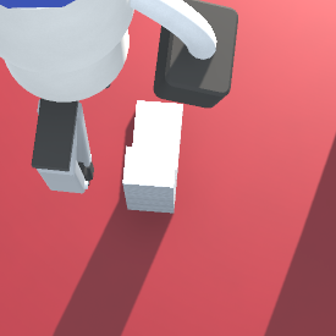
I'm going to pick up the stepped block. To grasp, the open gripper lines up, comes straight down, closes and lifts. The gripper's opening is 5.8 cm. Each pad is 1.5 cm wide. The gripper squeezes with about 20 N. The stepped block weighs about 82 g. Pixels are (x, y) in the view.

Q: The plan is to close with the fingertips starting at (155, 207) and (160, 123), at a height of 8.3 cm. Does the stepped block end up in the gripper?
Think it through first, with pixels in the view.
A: Way in: clear.
Between the pads: nothing. They close 0.9 cm short of it.
Answer: No
